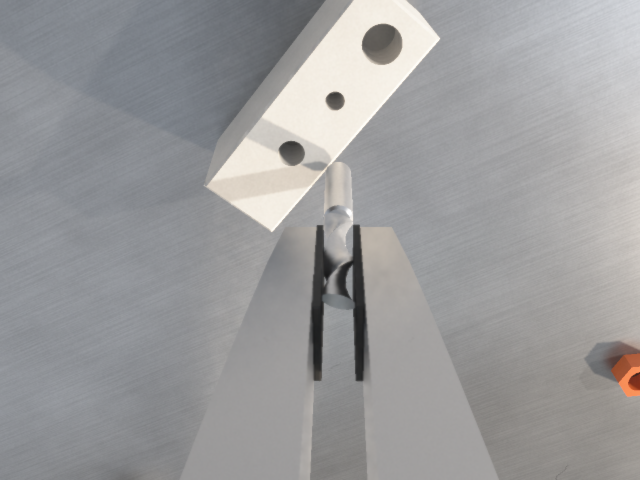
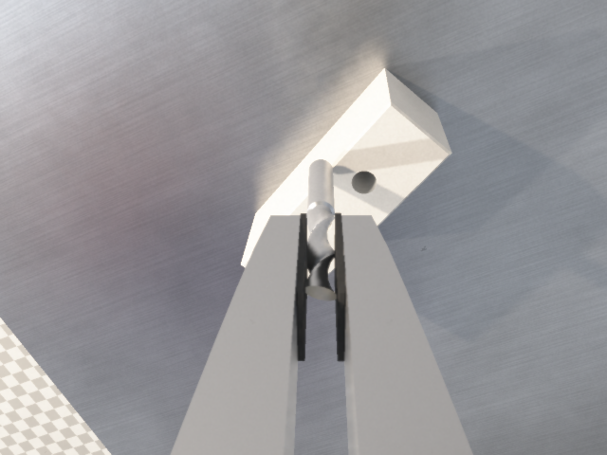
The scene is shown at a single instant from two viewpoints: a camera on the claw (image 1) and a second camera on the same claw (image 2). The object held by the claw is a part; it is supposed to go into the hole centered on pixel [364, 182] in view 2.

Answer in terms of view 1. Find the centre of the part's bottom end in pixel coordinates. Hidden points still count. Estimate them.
(338, 172)

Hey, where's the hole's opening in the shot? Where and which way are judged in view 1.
(291, 153)

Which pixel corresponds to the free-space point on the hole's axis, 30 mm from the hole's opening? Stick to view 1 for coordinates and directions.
(289, 197)

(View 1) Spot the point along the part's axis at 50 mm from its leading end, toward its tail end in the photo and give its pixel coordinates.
(338, 257)

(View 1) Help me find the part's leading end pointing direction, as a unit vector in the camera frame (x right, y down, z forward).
[0.02, -0.48, 0.88]

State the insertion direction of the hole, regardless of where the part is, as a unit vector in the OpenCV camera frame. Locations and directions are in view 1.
[-0.02, -0.48, 0.88]

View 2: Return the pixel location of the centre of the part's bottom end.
(320, 169)

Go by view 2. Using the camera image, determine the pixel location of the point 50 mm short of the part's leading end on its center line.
(320, 251)

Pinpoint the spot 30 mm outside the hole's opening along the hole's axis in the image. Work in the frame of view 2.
(365, 226)

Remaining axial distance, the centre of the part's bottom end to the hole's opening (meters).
0.0025 m

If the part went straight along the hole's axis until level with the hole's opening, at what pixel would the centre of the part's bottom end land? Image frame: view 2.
(321, 166)

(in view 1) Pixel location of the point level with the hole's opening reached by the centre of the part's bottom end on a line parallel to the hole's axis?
(337, 169)

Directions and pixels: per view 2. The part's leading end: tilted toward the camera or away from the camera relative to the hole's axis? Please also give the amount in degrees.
0°

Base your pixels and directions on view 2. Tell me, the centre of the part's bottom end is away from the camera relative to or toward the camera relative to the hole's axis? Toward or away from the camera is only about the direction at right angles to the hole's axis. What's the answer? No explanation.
toward

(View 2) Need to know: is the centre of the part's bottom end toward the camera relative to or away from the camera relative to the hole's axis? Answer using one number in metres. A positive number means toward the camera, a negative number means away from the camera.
0.0051

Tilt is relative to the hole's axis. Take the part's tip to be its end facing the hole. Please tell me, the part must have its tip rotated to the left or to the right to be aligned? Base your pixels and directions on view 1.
To the left.

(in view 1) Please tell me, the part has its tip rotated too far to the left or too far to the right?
Too far to the right.
